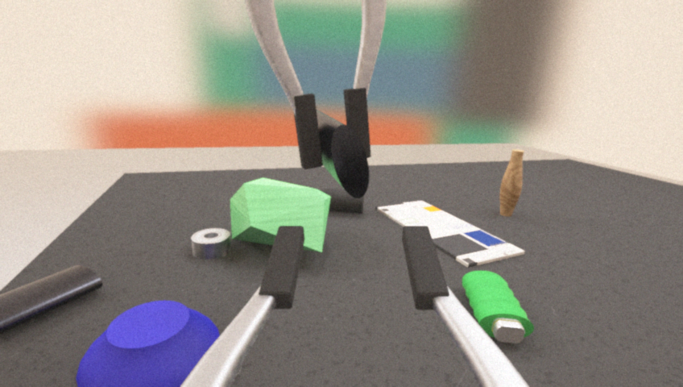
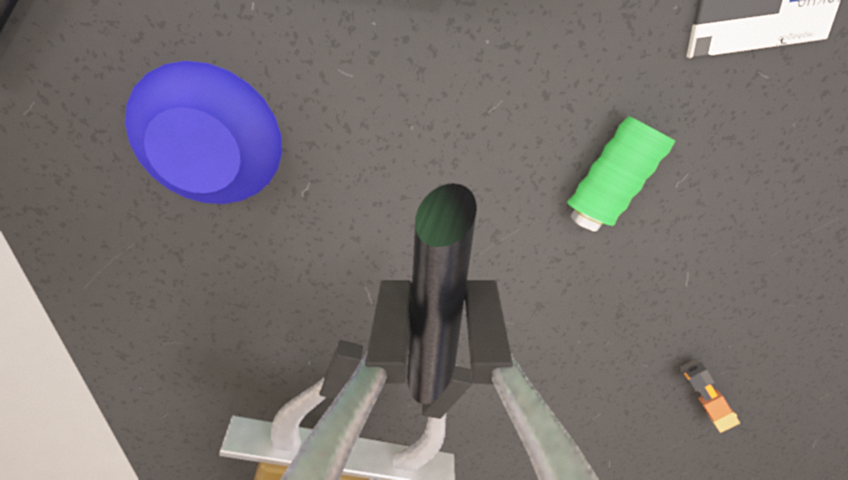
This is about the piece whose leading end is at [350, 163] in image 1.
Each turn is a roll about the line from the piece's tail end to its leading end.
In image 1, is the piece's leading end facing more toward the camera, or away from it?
Toward
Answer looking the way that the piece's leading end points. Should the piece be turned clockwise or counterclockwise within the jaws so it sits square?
Counterclockwise
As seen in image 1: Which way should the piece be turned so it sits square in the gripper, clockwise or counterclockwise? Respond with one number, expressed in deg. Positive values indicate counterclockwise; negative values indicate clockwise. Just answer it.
-10.9
